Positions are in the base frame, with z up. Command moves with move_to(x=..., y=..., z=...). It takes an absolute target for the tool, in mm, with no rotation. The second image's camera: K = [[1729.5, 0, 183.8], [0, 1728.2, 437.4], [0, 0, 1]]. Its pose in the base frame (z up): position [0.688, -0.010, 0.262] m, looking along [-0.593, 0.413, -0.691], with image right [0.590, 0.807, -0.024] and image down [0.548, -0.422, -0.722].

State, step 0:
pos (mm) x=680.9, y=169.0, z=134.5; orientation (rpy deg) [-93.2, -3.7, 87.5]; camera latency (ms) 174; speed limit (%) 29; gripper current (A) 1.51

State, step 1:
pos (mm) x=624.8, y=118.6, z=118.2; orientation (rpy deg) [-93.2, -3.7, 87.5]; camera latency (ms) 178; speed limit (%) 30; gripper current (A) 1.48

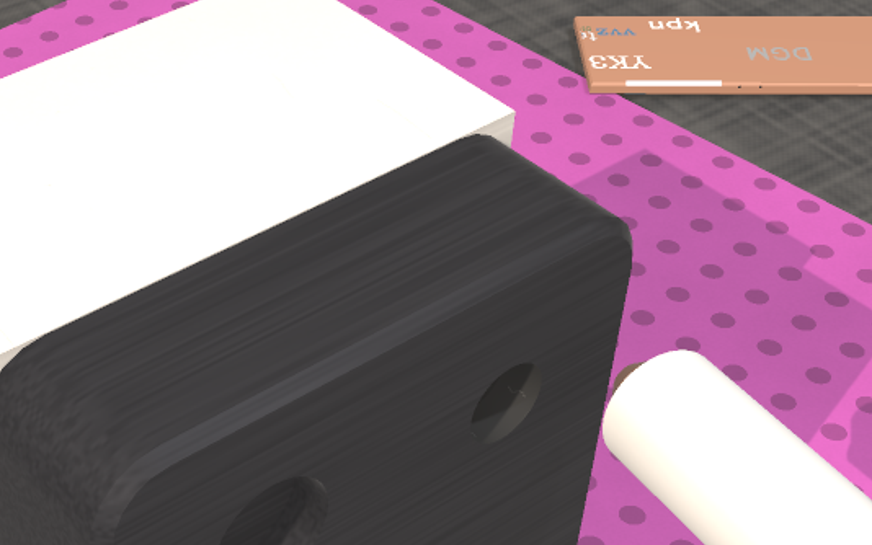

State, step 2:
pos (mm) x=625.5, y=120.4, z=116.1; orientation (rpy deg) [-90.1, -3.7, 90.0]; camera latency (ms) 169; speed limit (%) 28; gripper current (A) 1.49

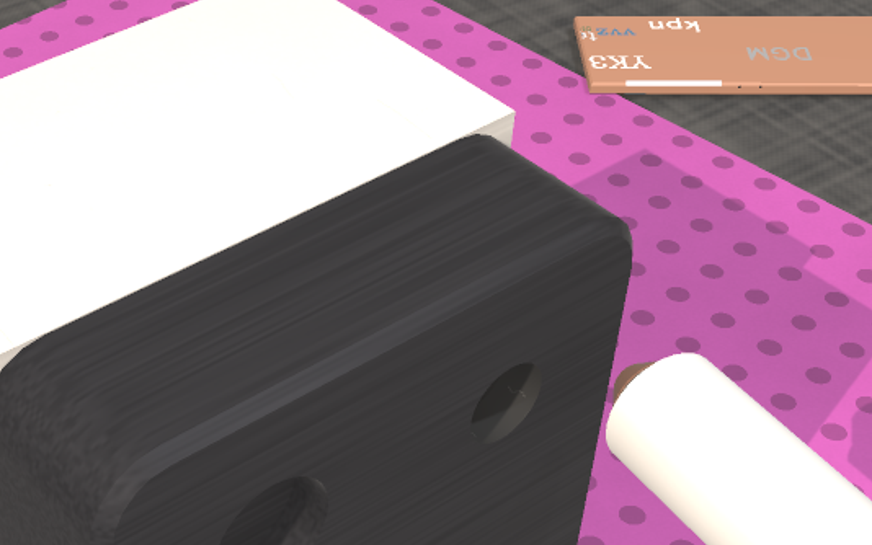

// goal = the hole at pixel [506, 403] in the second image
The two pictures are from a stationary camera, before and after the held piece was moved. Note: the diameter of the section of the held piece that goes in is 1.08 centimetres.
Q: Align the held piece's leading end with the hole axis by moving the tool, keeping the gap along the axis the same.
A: move_to(x=625.5, y=104.8, z=116.1)
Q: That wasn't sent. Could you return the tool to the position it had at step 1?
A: move_to(x=624.8, y=118.6, z=118.2)
